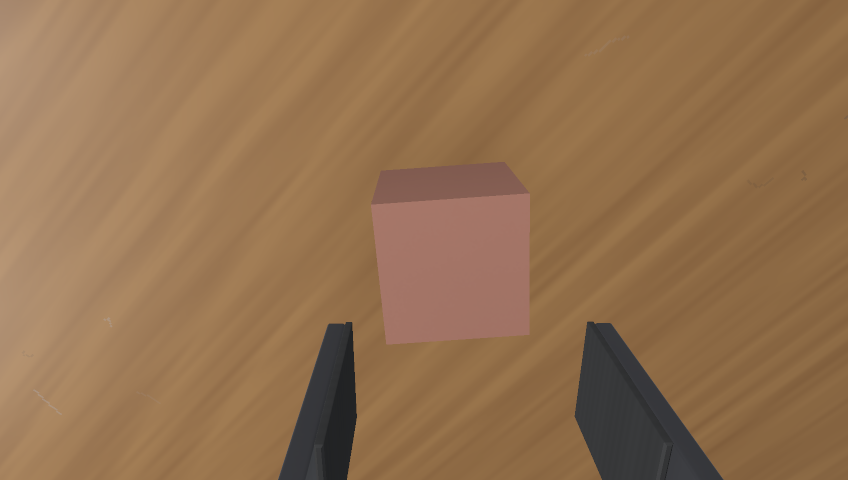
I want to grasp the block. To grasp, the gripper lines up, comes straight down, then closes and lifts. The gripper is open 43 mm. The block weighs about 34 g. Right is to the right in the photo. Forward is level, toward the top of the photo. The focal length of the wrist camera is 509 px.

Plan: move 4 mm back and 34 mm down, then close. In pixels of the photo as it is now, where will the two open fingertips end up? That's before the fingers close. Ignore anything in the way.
(371, 305) and (538, 305)

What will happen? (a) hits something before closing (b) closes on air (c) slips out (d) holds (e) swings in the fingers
d

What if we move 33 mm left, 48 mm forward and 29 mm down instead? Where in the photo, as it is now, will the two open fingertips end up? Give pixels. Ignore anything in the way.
(202, 96) and (407, 97)

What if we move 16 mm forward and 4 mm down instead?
(353, 284) and (583, 284)
